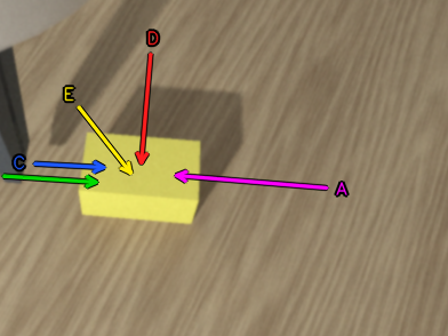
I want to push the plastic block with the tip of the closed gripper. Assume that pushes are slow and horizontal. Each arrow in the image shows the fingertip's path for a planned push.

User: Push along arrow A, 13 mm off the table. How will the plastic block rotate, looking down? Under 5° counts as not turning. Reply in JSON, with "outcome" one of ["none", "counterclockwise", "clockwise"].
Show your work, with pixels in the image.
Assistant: The push goes from (326, 187) to (176, 175).
In the image, it goes mostly left.
The center of mass is at (139, 178). Projected to the push's height, it's at (140, 173).
The push's line passes through the center of mass.
Pushing left, through the center of mass, slides it with almost no turn.
Answer: {"outcome": "none"}
